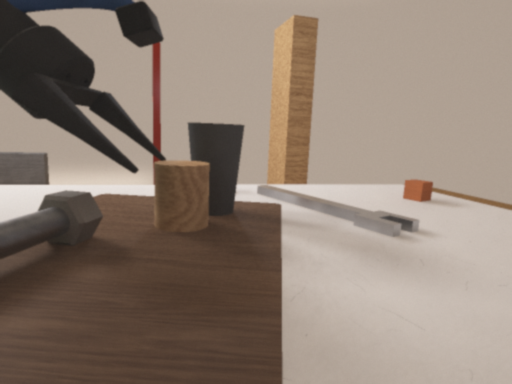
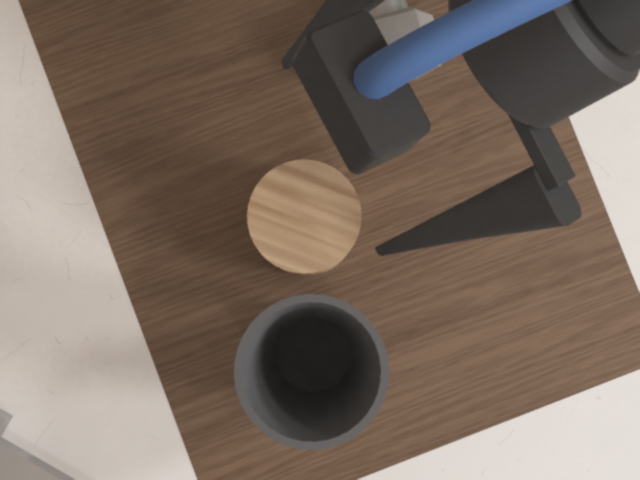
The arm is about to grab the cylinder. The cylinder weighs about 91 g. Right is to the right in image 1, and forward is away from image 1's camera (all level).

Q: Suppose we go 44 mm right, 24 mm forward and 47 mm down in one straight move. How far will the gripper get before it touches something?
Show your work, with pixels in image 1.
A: Path of the gripper's tip: (152, 165) to (202, 209)
Height above the table: 63 mm to 17 mm
After 48 mm, a finger hits the cup at (195, 186).
Answer: About 48 mm
